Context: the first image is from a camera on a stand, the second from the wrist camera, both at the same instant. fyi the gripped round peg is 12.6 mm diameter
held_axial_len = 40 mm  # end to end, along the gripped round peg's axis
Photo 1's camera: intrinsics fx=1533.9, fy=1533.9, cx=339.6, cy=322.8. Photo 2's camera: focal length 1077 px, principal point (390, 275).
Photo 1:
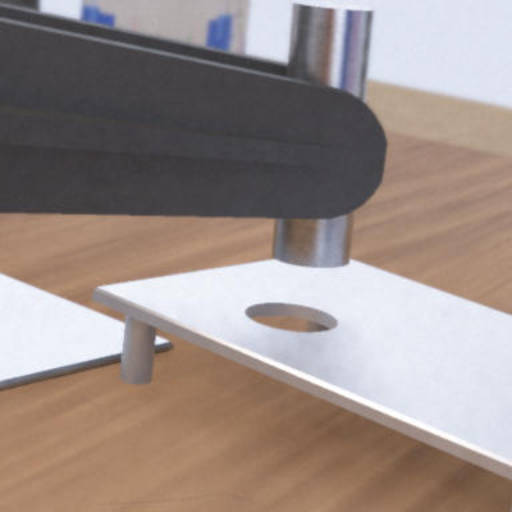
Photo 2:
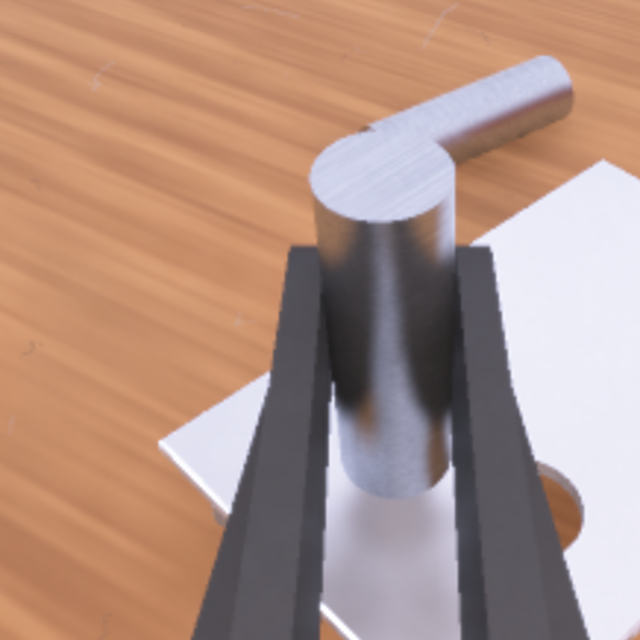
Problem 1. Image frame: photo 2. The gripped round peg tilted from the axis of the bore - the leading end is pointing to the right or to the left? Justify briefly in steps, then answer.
Leading end at (396, 451)
30 mm back along its center line: (386, 257)
If it were straight, that would be at (397, 249)
The difference has a component of 9.5 px to the left
At about 10.65 px/mm, that's 9.5 / 10.65 = 0.9 mm
Its rear end leans asin(0.9 / 30) = 2° that way, so its leading end points to the right
Answer: right
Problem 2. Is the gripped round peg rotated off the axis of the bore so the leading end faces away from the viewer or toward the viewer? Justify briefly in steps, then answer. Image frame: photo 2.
If it were straight, the gripped round peg would be seen about 39° from end-on
It's seen about 37° from end-on
Its rear end leans 39 - 37 = 2° toward the viewer, so its leading end points away from the viewer
Answer: away
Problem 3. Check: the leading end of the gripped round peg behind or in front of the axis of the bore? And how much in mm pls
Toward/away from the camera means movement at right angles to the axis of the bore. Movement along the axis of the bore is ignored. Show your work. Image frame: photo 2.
Photo 2: leading end at (396, 451), bore at (520, 507)
Photo 1: leading end at (310, 258), bore at (291, 317)
Let g be the gap along the axis, d the offset away from photo 2's camera, and s the offset to the right in photo 2
s ≈ -14.5 mm
In photo 2 it looks 3.9 mm out along the axis: 0.59 g + 0.8 d + 0.08 s = 3.9
In photo 1 it looks 9.7 mm out along the axis: 0.96 g - 0.29 s = 9.7
Solving: g = 5.7 mm, d = 2.1 mm
Answer: behind, 2.1 mm
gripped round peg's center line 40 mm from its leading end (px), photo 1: (333, 5)
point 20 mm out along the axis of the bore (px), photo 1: (308, 189)
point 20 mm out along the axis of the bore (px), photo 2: (536, 389)
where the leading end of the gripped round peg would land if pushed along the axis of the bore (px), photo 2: (396, 483)
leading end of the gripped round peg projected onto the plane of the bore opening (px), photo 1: (306, 292)
